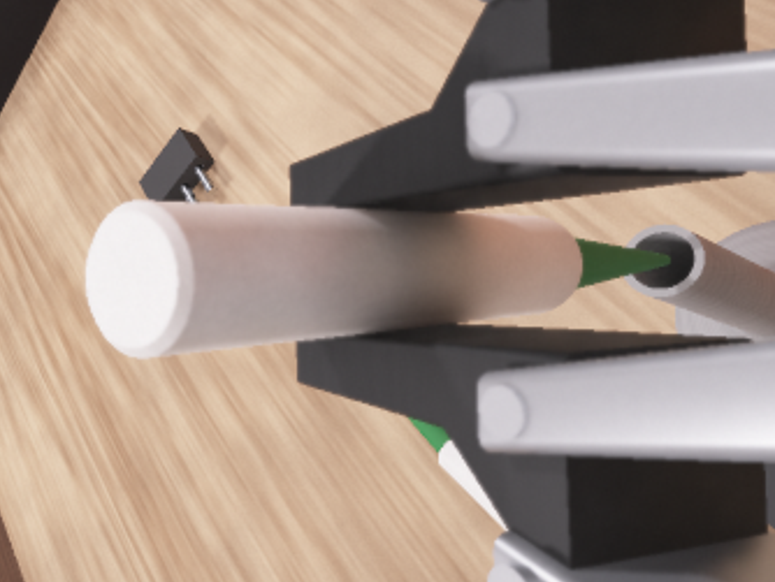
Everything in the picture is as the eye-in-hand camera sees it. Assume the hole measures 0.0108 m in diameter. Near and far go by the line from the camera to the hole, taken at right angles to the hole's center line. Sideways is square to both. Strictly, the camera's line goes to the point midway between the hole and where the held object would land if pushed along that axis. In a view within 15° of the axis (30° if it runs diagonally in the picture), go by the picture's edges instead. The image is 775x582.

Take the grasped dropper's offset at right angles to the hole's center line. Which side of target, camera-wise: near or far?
Near.
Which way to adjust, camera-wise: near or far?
Far.
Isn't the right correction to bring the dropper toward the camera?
No
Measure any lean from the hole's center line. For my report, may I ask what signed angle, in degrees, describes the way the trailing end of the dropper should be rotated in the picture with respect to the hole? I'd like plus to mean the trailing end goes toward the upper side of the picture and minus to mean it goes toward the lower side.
+9°
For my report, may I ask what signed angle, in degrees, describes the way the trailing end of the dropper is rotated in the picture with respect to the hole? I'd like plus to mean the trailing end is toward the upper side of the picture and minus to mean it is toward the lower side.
-9°
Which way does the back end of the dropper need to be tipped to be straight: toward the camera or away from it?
The back end needs to be tipped away from the camera.
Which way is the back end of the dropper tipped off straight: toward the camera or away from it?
The back end is tipped toward the camera.
